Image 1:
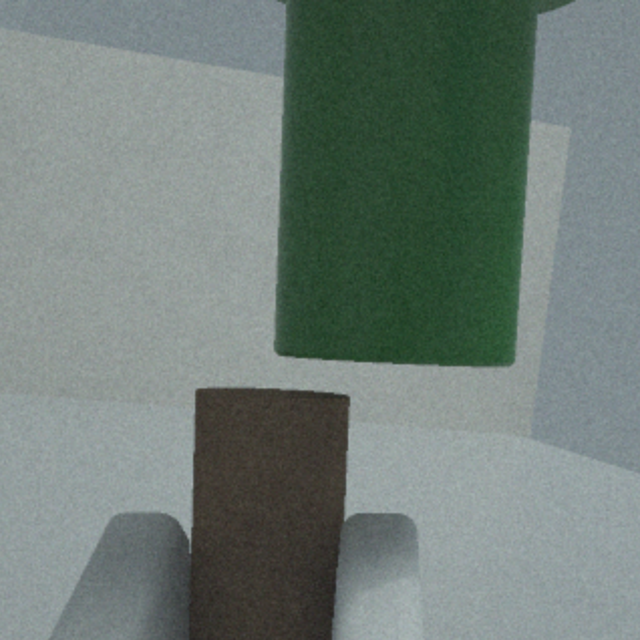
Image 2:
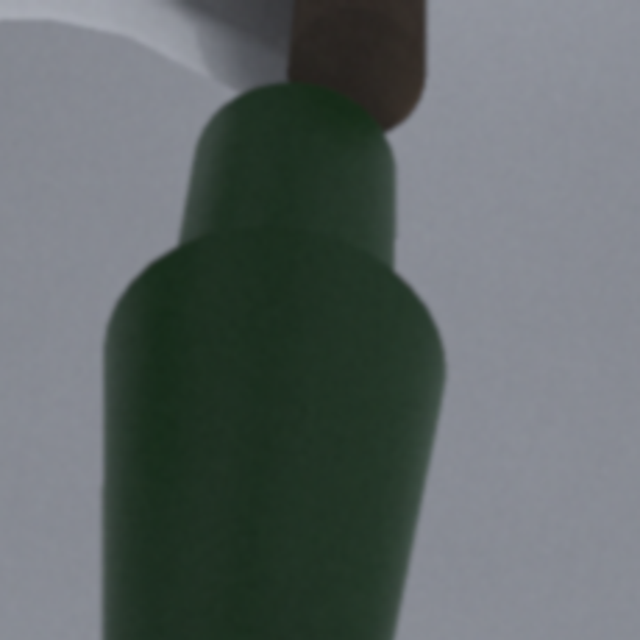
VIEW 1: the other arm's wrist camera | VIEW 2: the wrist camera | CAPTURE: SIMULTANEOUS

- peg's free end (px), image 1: (273, 392)
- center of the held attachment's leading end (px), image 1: (393, 360)
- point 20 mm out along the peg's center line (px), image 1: (284, 85)
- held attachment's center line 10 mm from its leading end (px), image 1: (401, 204)
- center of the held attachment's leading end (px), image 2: (294, 175)
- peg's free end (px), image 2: (356, 75)
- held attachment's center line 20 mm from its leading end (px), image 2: (278, 337)
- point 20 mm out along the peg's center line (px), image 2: (347, 230)
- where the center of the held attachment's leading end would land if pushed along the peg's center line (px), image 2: (296, 157)
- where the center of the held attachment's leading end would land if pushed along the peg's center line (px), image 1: (391, 400)

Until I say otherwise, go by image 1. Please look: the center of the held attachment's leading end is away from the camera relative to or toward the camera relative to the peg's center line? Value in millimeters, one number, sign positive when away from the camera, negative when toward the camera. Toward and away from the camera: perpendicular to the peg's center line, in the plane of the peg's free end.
-2.3

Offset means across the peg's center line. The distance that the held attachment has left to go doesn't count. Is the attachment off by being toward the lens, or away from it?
Toward the lens, 2.3 mm.

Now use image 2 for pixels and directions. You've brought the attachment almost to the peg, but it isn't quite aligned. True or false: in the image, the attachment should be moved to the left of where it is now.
False
